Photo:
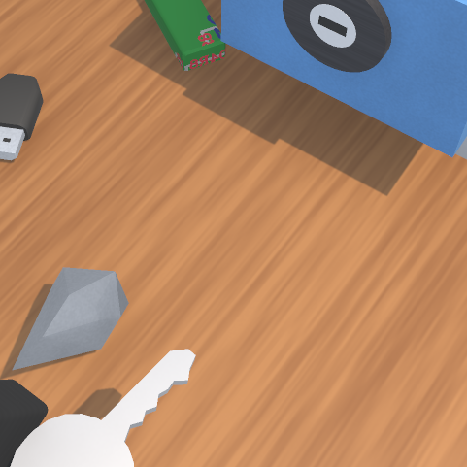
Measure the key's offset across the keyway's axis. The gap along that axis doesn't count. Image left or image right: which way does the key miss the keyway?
Image right
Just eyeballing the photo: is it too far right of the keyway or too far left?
It's too far right.
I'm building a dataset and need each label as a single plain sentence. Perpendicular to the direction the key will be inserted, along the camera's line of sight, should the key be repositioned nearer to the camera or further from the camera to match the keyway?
It should be repositioned nearer to the camera.
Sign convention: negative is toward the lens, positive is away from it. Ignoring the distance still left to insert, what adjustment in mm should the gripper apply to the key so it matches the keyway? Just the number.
-9.2
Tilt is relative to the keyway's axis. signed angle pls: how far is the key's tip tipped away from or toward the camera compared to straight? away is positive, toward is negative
+2°
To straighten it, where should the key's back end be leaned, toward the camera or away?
It should be leaned away from the camera.
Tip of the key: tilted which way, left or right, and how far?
7° to the right
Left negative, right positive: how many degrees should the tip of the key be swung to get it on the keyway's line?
-7°
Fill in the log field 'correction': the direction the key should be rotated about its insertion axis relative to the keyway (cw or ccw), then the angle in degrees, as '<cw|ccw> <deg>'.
ccw 5
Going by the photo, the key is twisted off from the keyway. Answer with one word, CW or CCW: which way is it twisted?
CW
